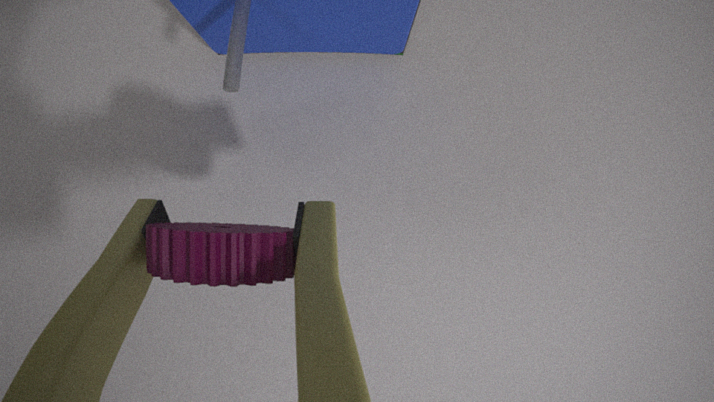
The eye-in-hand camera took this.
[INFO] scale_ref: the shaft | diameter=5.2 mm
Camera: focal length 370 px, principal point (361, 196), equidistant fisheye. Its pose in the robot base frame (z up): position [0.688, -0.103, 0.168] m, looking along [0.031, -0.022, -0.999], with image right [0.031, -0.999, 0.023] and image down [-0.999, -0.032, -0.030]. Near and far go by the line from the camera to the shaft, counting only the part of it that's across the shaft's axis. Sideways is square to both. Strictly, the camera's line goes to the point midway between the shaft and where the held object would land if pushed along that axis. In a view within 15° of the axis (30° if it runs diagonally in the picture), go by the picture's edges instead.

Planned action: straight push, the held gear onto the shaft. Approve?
Yes. It's lined up and straight, so guide it straight on.
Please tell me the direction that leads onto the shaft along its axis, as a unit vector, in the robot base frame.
[1.00, 0.00, 0.00]
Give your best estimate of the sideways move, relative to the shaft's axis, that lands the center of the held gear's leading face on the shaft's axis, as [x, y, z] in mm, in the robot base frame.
[0.0, 0.1, 0.2]
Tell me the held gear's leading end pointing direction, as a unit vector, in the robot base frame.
[1.00, 0.00, 0.00]
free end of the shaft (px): (230, 90)
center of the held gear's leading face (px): (222, 227)
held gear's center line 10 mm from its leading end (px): (222, 260)
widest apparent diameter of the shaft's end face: 17 px
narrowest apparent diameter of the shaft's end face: 5 px
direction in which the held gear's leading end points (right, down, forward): [0.03, -1.00, 0.03]
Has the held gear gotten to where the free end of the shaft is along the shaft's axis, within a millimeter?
no
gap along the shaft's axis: 41.4 mm
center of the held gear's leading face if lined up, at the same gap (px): (221, 227)
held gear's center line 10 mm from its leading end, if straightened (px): (222, 260)
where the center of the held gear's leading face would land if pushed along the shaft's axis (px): (231, 90)
